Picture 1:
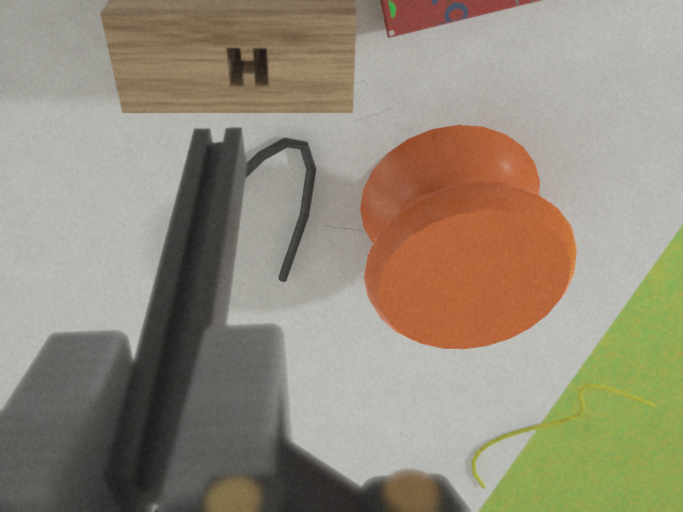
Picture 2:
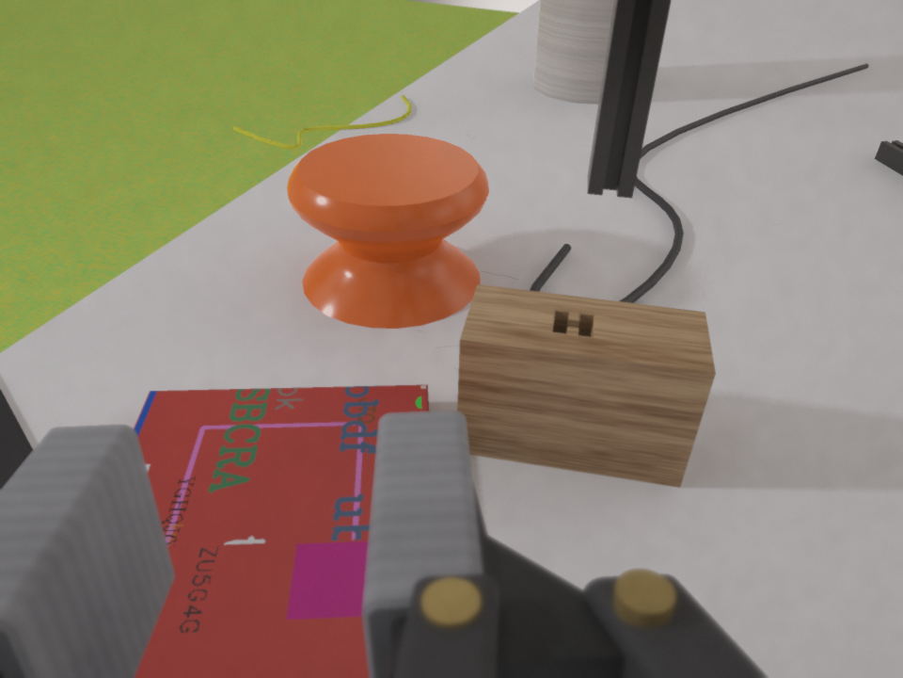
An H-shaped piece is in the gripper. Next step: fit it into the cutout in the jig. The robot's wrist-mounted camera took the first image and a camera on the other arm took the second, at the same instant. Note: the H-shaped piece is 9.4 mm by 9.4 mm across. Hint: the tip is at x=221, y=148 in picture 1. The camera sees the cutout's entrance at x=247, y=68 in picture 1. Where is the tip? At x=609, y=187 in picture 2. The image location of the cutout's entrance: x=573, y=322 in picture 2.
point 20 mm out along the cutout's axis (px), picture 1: x=242, y=107
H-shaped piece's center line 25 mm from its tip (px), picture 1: x=206, y=226
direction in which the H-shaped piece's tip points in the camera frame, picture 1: [-0.04, -0.66, 0.75]
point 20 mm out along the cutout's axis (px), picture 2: x=584, y=250
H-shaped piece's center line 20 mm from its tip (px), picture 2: x=625, y=93
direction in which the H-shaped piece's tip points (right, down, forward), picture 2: [-0.03, 0.81, 0.59]
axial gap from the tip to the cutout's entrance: 35.7 mm
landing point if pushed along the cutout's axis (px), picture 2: x=586, y=322
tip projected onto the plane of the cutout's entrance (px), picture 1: x=234, y=70
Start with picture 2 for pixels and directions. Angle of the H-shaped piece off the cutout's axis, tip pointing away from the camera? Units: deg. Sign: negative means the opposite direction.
-0.4
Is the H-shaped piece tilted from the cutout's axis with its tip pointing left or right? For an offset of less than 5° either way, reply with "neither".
neither
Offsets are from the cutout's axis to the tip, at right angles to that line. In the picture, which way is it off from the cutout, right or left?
right
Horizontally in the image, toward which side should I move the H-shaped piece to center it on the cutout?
The left.
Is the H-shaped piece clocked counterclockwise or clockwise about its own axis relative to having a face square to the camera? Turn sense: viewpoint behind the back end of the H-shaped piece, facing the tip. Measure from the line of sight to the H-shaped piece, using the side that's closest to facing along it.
counterclockwise
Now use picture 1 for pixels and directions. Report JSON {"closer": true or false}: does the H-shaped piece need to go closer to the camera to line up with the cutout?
{"closer": true}
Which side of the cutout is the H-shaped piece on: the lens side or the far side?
the far side
